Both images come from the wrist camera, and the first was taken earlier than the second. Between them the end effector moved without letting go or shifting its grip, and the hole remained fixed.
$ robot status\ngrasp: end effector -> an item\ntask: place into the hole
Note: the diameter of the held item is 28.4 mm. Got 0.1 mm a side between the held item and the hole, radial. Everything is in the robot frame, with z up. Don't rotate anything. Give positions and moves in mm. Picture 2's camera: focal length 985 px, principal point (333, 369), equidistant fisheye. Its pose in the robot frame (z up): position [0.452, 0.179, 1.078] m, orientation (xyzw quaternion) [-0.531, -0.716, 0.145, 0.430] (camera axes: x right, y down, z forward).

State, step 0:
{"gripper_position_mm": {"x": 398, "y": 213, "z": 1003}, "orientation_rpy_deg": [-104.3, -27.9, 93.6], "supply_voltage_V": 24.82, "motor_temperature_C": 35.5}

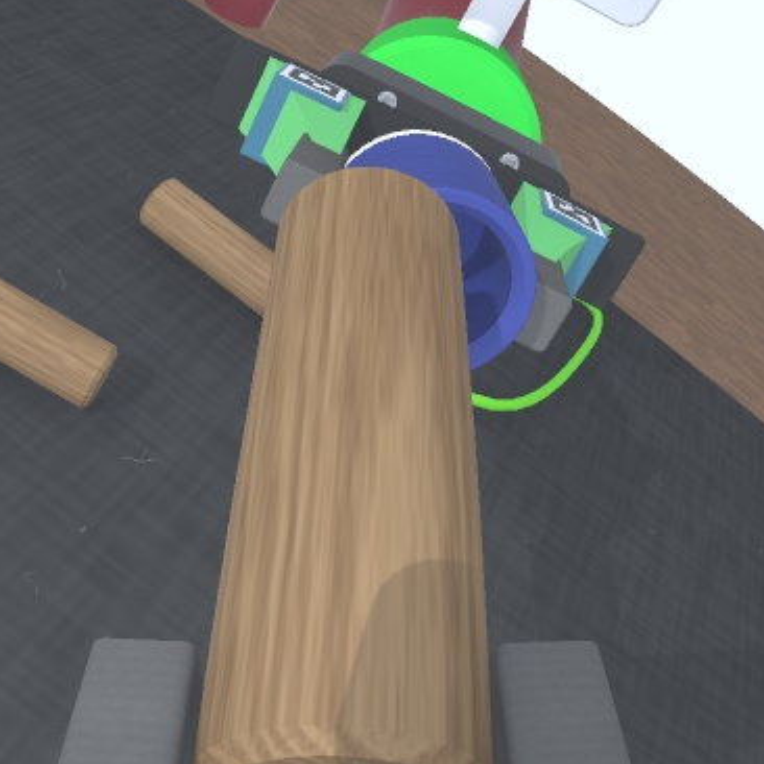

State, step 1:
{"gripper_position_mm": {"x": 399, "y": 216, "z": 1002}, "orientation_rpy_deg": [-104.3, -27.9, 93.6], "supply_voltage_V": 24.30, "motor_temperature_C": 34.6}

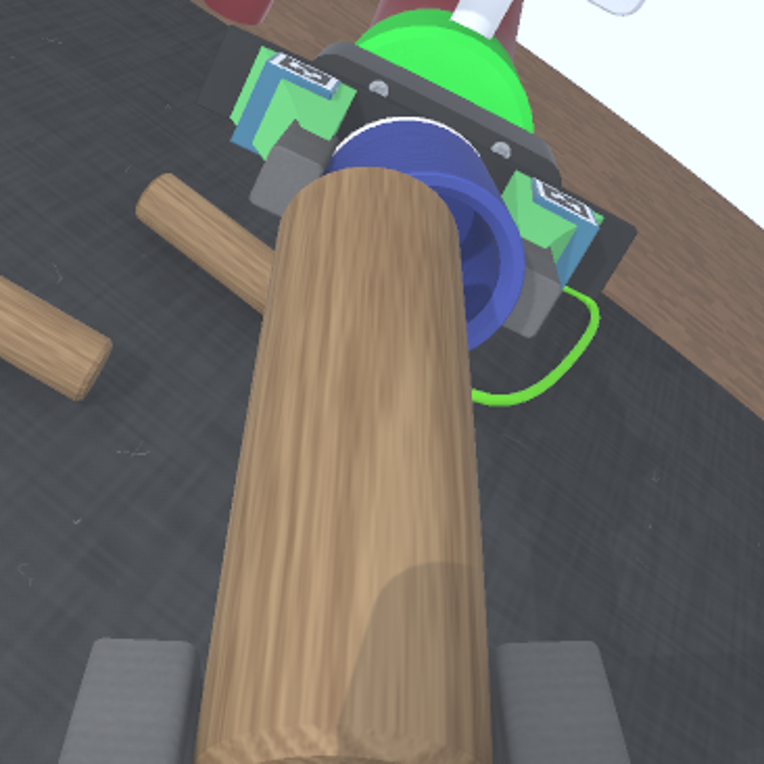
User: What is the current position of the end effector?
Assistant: {"x": 399, "y": 216, "z": 1002}
